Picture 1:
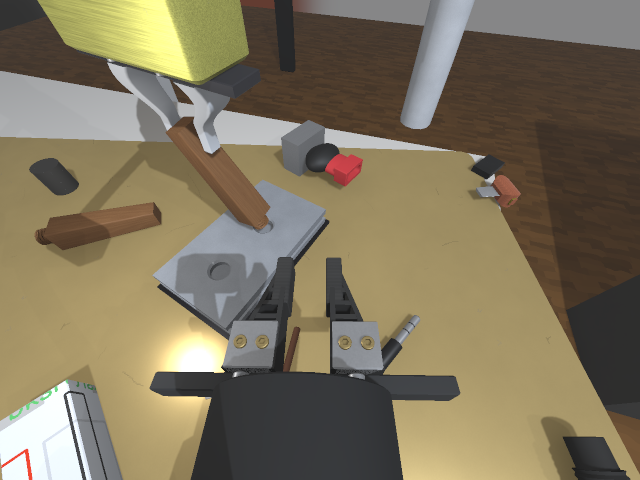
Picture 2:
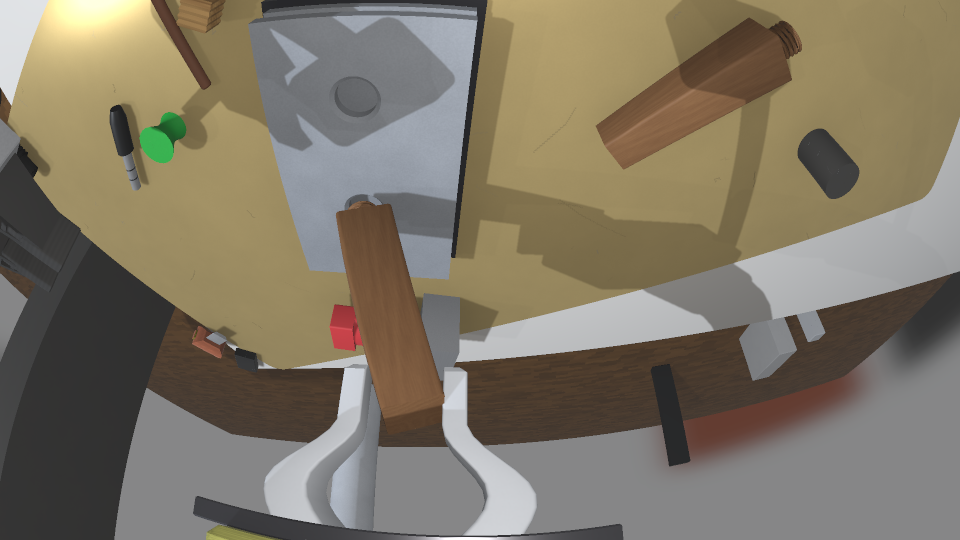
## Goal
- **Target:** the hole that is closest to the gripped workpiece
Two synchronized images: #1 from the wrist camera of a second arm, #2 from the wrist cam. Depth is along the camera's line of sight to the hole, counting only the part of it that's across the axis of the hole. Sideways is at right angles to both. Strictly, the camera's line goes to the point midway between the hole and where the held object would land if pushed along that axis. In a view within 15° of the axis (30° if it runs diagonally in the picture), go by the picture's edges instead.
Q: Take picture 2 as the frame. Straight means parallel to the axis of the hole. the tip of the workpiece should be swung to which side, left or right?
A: right

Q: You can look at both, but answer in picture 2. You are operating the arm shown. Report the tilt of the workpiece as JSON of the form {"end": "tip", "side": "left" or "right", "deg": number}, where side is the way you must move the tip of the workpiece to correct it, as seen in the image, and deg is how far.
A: {"end": "tip", "side": "right", "deg": 15}

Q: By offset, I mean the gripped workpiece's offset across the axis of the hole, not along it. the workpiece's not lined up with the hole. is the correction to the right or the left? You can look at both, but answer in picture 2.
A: to the right

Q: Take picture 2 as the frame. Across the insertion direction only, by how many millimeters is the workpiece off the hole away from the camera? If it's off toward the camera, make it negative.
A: -2 mm

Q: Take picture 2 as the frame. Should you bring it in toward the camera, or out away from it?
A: Out away from it

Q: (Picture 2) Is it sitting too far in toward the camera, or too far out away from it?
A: Too far in toward the camera

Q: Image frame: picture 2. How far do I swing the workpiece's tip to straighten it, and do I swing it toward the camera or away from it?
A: 16°, toward the camera

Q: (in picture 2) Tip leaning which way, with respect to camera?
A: Away from the camera.
